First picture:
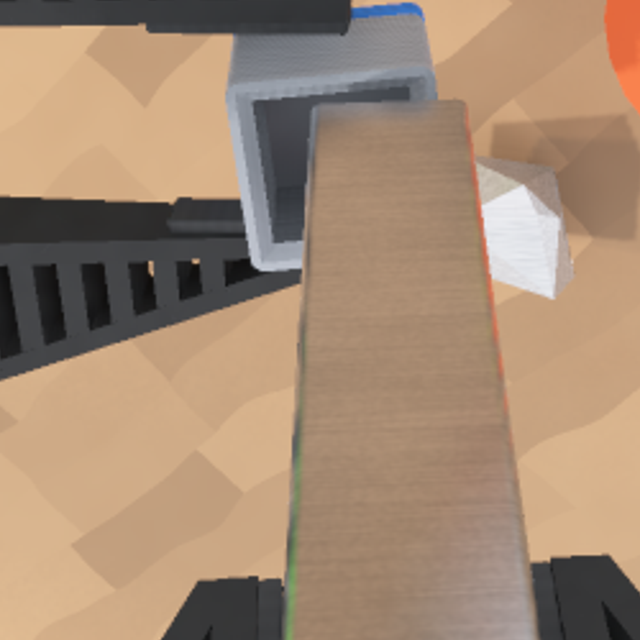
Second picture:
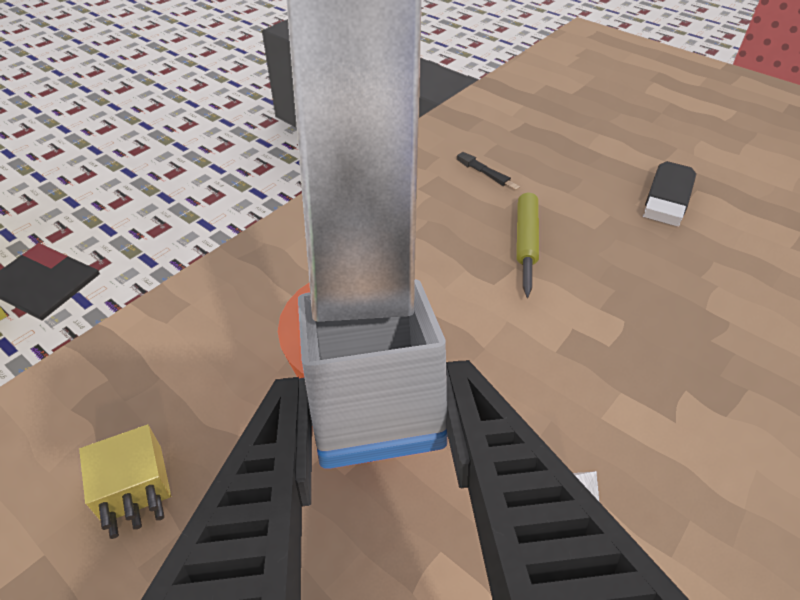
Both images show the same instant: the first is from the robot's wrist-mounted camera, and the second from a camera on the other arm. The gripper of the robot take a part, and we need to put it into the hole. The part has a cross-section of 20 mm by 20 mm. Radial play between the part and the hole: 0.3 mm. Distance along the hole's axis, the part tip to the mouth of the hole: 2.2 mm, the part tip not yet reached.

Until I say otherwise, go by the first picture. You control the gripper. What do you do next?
Tilt the part's rear end 3° closer to the camera, pivoting on its leading end. Twist it 3° counterclockwise, as seen from its rear end. Shift the part 7 mm left. Then push it straight in.
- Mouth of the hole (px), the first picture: [341, 172]
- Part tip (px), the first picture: [392, 172]
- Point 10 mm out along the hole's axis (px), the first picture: [342, 204]
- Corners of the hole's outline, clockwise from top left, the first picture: [251, 106], [412, 90], [425, 234], [273, 249]
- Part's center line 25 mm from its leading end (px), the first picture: [396, 271]
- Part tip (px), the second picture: [360, 292]
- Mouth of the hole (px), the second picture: [366, 317]
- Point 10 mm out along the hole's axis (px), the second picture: [362, 274]
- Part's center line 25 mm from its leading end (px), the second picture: [357, 177]
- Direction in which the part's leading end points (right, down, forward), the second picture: [-0.01, 0.85, 0.53]
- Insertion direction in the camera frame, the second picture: [0.05, 0.86, 0.51]
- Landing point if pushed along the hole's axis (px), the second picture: [361, 301]
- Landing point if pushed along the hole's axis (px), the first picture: [391, 165]
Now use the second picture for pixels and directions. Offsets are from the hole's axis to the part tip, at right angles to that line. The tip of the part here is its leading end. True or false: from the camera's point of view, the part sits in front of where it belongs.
False
